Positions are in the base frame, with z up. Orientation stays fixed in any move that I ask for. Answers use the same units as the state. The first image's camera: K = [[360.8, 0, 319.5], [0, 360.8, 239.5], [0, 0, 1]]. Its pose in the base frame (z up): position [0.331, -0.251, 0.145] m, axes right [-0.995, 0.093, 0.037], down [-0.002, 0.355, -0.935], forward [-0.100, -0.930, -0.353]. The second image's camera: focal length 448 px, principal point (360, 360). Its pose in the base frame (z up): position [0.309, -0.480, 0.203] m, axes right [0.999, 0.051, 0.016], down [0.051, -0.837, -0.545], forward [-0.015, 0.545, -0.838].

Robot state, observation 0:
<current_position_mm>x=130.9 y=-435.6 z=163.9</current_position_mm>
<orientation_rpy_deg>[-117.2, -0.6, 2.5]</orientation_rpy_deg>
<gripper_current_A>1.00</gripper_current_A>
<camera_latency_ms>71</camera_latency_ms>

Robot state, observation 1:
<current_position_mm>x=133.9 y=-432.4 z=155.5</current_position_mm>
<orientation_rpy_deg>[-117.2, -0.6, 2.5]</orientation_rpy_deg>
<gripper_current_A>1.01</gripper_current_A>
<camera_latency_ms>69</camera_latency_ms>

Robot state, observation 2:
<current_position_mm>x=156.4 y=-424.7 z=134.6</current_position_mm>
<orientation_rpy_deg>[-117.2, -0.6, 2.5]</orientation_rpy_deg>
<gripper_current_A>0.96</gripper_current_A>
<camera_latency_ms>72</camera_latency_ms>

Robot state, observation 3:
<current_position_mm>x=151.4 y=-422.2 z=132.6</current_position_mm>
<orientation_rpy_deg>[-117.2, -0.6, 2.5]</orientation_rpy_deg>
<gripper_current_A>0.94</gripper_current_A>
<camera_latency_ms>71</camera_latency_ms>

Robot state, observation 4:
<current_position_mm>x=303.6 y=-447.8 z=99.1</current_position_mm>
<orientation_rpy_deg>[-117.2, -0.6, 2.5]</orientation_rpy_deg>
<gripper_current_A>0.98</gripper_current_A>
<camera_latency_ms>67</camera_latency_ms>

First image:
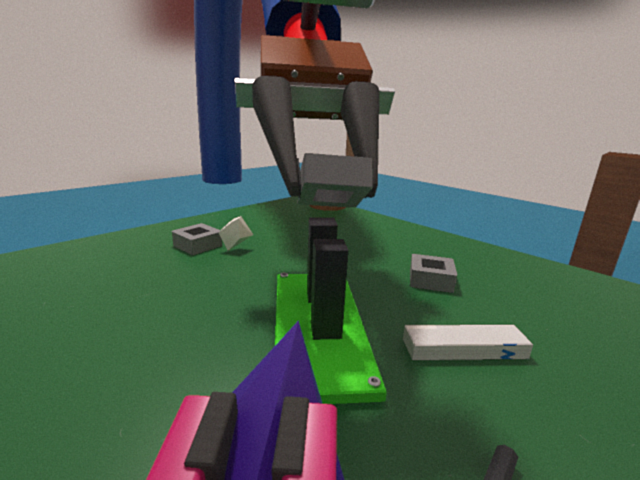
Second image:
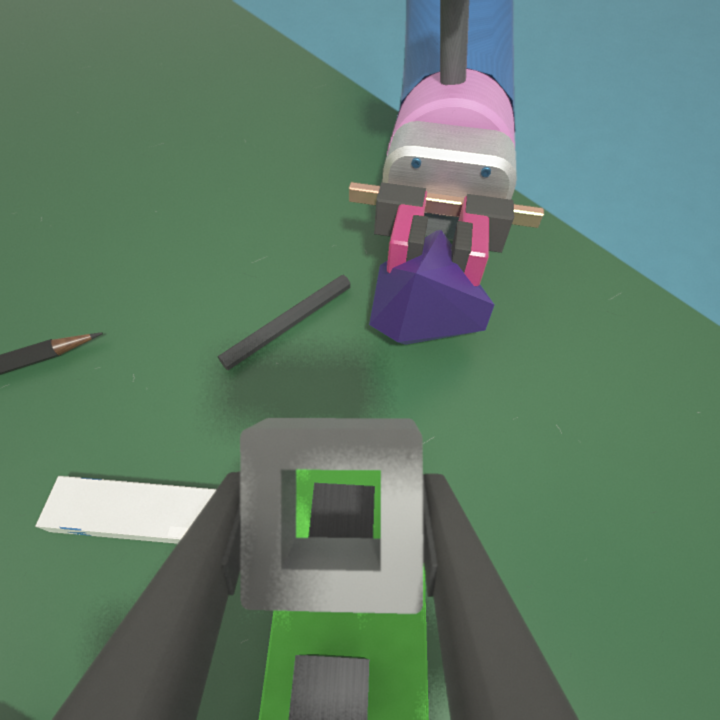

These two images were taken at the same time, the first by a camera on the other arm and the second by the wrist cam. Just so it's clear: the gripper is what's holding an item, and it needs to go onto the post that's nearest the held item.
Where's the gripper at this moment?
x=303.6 y=-447.8 z=99.1
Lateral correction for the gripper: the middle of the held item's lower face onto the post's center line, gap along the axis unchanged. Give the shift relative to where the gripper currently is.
x=0.2 y=2.3 z=0.0
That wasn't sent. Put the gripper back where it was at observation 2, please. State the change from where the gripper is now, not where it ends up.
x=-147.2 y=23.1 z=35.5
